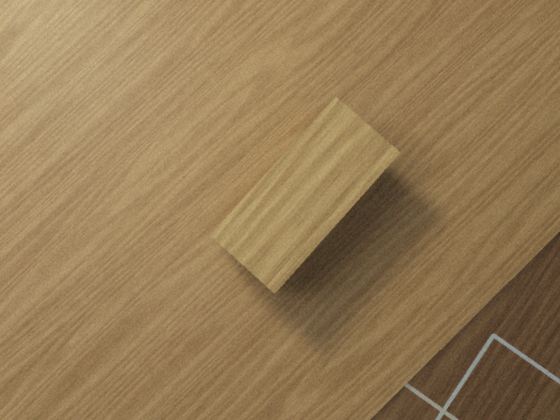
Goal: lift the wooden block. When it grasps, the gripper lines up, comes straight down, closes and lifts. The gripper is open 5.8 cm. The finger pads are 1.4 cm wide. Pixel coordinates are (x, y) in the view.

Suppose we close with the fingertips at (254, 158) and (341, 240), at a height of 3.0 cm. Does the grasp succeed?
Yes
